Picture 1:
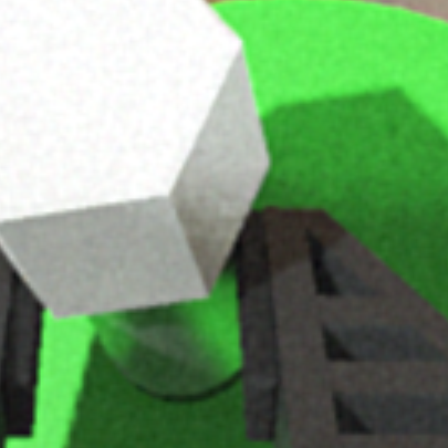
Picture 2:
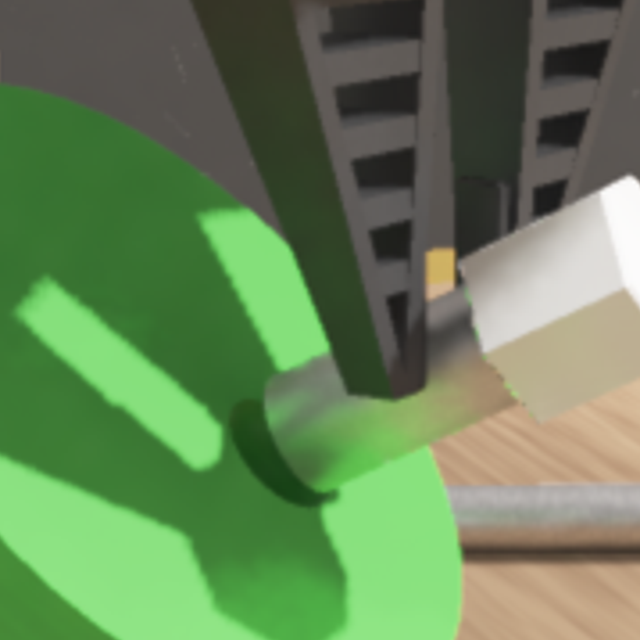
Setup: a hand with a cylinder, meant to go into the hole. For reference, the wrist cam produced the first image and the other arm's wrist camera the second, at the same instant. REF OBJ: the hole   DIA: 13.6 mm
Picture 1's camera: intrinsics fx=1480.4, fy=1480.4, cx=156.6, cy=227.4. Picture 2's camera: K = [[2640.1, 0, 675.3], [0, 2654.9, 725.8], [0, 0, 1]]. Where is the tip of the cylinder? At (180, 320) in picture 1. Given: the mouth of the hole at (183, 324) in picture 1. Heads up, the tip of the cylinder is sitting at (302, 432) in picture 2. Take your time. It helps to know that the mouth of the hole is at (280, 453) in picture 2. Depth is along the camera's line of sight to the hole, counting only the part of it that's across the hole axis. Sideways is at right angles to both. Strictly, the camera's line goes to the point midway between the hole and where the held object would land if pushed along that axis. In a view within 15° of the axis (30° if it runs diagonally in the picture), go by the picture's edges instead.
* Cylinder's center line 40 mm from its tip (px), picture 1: (76, 90)
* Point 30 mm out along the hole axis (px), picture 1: (160, 272)
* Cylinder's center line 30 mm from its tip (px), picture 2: (547, 317)
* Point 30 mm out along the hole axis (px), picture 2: (475, 281)
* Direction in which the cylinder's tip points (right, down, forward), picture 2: [-0.87, 0.34, 0.37]
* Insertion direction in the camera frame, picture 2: [-0.72, 0.52, 0.47]
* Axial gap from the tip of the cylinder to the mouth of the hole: 3.6 mm
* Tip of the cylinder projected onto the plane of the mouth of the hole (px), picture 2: (280, 452)
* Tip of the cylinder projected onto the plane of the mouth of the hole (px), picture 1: (182, 325)
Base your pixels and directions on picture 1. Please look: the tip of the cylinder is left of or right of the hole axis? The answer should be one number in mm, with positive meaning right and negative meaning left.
-0.1
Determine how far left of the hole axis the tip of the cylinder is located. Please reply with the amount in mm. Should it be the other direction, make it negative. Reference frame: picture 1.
+0.1
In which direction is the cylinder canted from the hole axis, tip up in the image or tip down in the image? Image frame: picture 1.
Down
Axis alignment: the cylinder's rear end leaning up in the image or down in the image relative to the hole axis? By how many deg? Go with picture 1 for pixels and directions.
Up, 13 deg
